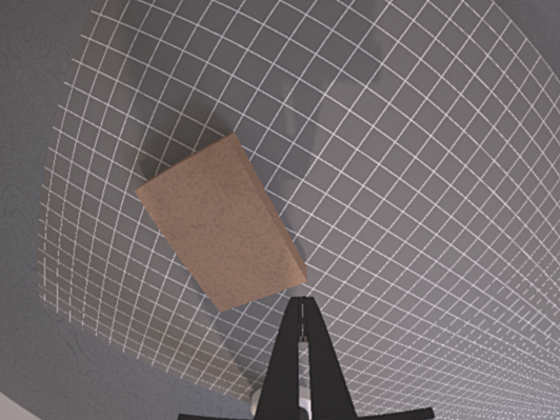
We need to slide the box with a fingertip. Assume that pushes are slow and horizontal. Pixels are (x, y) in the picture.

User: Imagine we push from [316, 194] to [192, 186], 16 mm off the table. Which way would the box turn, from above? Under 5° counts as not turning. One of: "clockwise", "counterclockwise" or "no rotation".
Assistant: counterclockwise
